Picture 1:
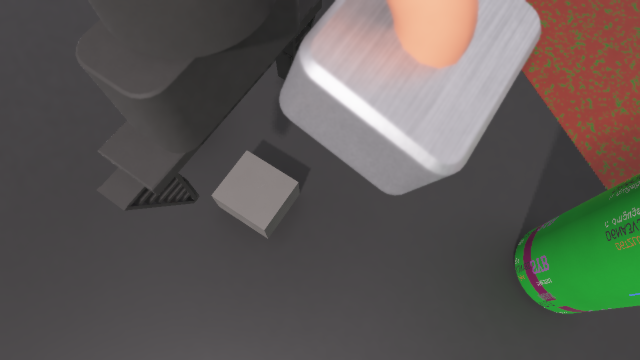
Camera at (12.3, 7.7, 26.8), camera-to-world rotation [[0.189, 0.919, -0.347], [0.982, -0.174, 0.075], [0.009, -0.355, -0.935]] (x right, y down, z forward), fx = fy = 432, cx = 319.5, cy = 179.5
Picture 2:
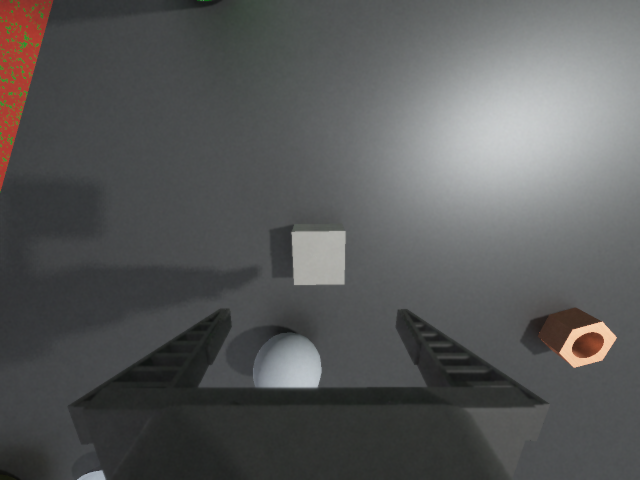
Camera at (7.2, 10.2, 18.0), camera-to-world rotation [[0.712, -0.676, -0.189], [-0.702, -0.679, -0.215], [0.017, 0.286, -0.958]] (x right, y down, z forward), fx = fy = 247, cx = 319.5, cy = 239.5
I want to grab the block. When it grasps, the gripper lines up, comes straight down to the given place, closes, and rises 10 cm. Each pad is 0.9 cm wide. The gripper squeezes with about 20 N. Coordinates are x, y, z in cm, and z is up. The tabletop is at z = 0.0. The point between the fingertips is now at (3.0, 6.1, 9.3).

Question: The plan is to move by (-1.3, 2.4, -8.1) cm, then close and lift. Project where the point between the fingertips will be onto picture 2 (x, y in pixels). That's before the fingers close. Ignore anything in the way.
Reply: (277, 241)

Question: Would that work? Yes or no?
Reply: No

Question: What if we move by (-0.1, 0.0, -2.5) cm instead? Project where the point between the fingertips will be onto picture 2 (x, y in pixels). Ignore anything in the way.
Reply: (312, 290)

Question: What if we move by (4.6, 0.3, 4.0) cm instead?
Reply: (454, 285)

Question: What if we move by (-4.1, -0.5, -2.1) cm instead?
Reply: (266, 347)

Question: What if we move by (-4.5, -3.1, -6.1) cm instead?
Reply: (300, 333)

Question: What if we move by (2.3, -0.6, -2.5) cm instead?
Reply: (356, 266)

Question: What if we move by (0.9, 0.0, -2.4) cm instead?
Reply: (327, 278)

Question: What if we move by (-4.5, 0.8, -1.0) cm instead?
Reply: (235, 354)
